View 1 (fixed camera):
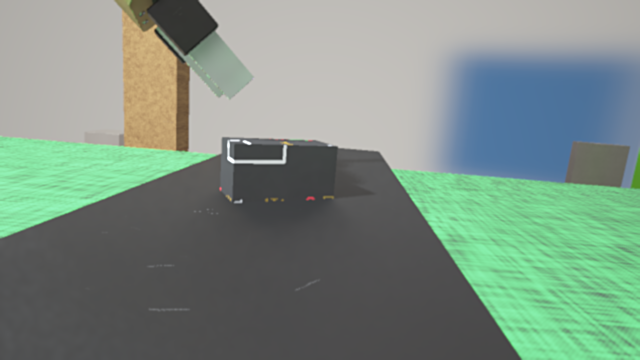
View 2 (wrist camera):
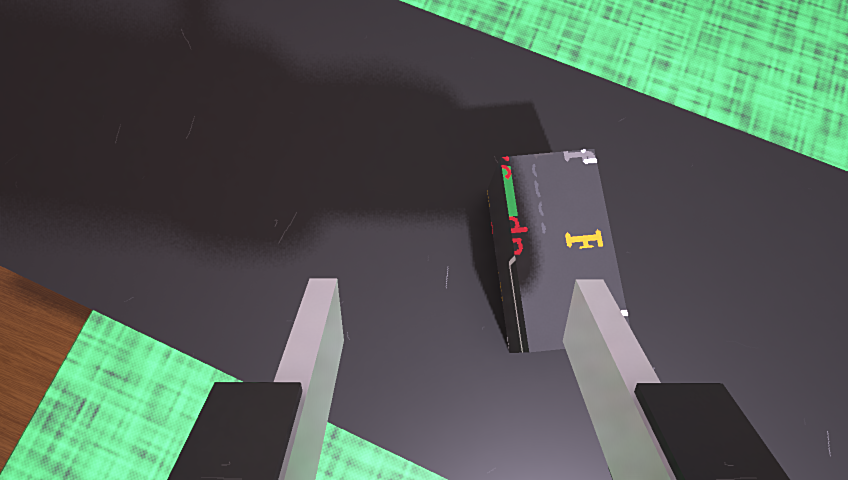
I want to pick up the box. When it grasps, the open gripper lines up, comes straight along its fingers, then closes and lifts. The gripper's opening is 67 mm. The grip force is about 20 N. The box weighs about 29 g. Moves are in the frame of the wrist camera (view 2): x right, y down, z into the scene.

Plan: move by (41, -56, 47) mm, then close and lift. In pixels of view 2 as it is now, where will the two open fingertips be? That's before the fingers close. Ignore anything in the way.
(465, 148) and (635, 149)

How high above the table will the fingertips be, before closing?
43 mm

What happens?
It's held firmly, and lifts cleanly.
